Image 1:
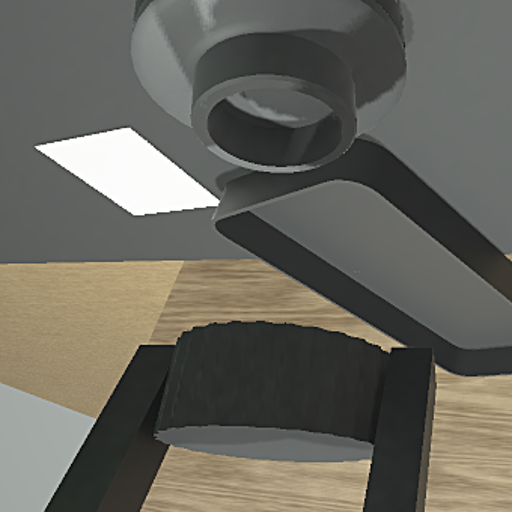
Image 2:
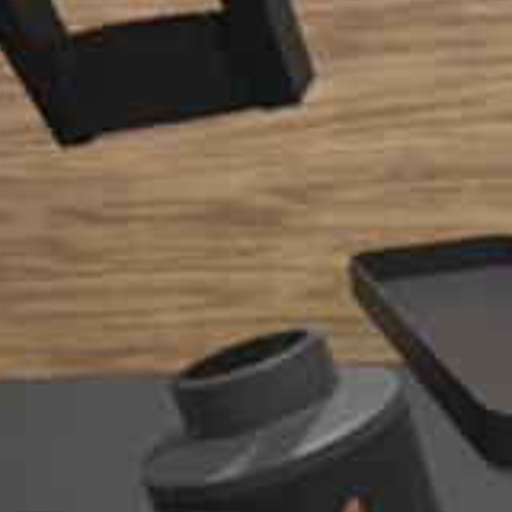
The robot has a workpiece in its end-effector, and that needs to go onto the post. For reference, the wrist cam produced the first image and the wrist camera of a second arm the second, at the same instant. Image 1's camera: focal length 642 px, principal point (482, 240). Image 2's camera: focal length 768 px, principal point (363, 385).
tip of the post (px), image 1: (277, 130)
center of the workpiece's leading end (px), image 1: (289, 355)
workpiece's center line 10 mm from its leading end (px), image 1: (280, 411)
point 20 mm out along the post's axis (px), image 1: (276, 217)
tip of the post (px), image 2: (245, 353)
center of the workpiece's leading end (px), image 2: (178, 121)
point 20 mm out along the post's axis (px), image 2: (208, 256)
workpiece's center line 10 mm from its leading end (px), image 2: (165, 65)
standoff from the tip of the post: 45.0 mm
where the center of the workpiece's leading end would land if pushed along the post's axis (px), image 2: (259, 342)
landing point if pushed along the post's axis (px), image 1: (288, 150)
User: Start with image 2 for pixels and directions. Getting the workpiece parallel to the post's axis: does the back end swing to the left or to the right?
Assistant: left
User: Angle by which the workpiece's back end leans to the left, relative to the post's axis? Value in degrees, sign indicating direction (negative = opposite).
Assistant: -7.8
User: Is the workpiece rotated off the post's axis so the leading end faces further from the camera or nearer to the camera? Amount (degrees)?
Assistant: further, 5.5°
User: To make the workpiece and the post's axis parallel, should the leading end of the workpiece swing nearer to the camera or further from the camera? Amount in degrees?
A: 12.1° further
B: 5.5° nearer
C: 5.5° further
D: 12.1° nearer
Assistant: B
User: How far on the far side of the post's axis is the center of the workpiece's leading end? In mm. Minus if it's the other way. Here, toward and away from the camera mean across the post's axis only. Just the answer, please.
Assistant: 6.2
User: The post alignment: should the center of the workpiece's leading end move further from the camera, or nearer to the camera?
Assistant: nearer
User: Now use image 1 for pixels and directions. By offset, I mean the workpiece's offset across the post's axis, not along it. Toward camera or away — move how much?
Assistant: 6.7 mm toward the camera.
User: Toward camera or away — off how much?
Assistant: 6.7 mm away from the camera.
